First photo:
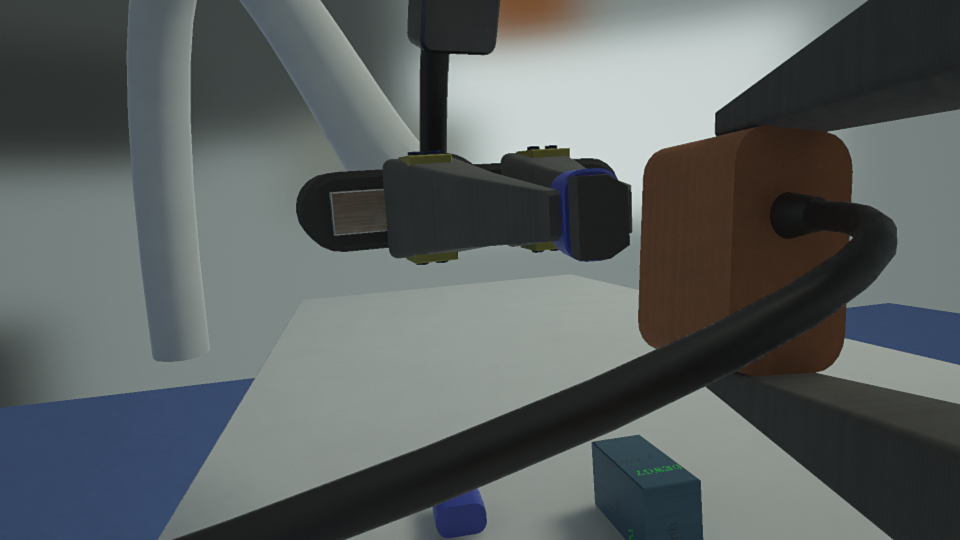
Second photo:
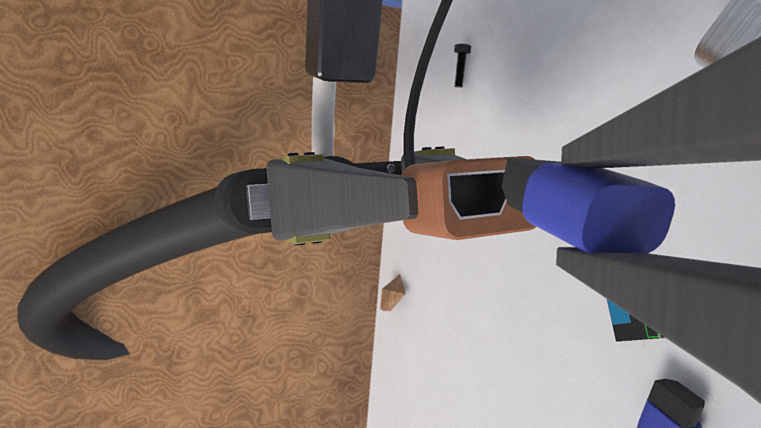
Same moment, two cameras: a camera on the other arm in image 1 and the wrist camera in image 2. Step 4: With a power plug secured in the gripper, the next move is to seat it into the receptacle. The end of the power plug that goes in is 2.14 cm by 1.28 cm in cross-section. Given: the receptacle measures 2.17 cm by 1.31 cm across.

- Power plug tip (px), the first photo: (604, 217)
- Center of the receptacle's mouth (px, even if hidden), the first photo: (685, 220)
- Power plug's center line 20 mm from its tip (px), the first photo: (585, 214)
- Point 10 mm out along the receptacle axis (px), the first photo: (657, 221)
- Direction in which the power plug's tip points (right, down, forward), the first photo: [0.07, 0.13, -0.99]
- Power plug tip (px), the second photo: (535, 183)
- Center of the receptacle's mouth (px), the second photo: (479, 194)
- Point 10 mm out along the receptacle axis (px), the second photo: (499, 194)
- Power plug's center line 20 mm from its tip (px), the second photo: (588, 204)
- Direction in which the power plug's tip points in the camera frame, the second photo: [-0.34, -0.30, 0.89]
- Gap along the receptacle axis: 27.8 mm
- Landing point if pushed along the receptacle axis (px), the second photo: (475, 184)
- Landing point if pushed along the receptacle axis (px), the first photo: (672, 212)
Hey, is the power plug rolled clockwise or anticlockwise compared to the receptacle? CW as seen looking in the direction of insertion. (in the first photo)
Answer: Clockwise
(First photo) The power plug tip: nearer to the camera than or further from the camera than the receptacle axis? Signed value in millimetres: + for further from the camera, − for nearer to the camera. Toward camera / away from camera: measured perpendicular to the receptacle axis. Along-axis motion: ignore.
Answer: -3.1
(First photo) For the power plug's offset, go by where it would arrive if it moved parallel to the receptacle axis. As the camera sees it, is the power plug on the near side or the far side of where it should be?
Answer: the near side
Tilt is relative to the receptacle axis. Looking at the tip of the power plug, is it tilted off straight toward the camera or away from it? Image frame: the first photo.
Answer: Toward
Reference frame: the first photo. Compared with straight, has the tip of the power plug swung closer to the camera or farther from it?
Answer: closer
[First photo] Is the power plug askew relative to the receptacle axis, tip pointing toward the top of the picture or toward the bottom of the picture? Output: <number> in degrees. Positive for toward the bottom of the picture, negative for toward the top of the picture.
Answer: +3.6
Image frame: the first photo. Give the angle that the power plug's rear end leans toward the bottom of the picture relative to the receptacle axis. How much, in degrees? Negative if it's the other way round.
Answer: -3.6
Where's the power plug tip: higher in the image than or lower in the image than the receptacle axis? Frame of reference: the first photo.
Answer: Higher
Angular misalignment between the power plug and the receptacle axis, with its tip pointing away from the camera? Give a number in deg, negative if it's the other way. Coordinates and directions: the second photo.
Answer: +4.0
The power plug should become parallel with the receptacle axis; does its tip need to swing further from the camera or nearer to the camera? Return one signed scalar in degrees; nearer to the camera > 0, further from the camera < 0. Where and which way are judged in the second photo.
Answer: +4.0
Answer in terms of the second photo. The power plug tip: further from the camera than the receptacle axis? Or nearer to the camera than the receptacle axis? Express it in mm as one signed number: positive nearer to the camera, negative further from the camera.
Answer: +1.7
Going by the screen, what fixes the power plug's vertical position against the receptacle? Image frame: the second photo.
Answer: Bring it lower
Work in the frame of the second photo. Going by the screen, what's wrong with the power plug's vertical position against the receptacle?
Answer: It's high
